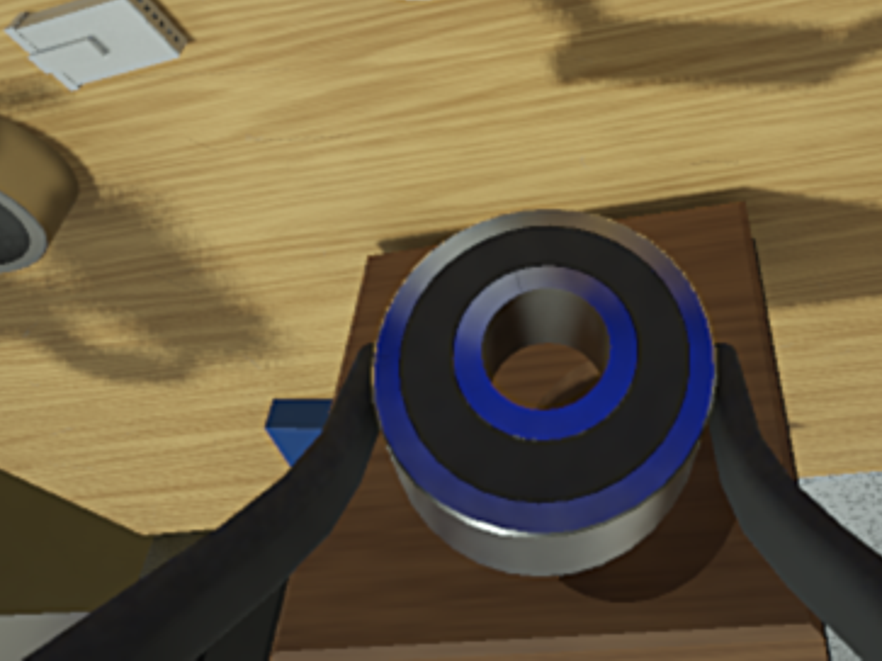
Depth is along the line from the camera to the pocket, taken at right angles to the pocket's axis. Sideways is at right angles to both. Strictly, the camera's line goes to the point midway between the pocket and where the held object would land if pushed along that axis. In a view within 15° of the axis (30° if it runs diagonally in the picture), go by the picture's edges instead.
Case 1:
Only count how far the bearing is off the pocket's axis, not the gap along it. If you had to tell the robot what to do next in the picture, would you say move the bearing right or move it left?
I'd say move it right.
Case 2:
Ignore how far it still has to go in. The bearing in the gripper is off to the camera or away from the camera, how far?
To the camera, 4.7 mm.
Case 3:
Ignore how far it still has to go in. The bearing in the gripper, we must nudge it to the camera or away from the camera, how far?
Away from the camera, 4.7 mm.
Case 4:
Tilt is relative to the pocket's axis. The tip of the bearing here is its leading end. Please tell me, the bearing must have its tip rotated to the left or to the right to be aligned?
To the right.
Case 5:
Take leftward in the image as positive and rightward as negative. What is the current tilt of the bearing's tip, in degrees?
13°
